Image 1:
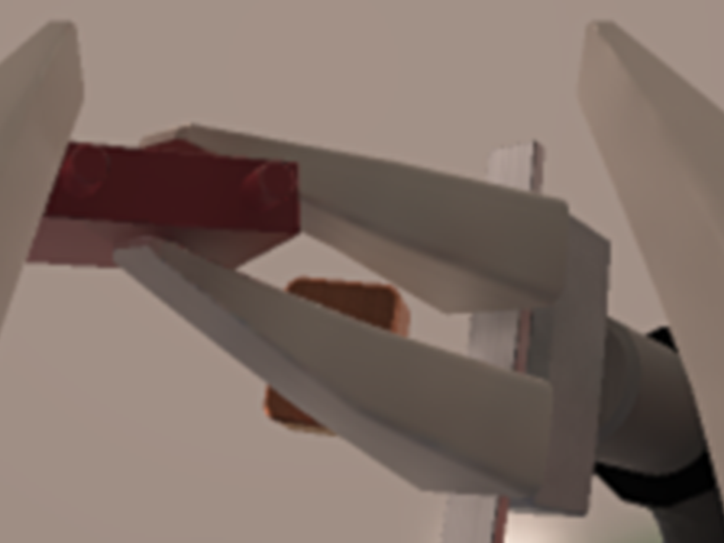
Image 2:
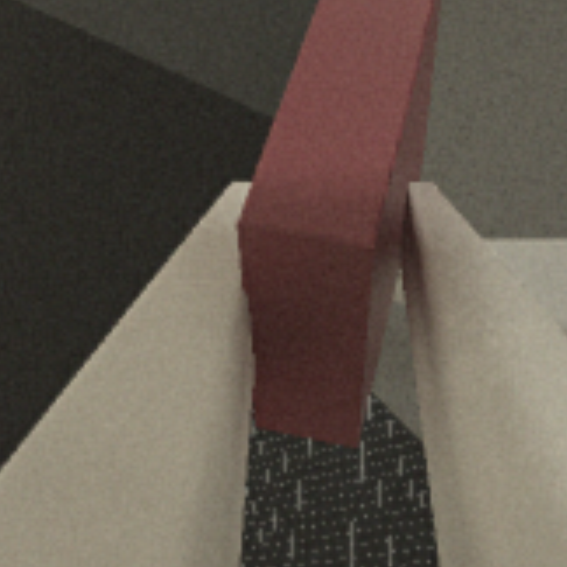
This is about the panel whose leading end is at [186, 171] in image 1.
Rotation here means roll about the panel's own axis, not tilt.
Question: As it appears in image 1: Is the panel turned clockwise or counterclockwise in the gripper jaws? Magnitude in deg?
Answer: 13° counterclockwise
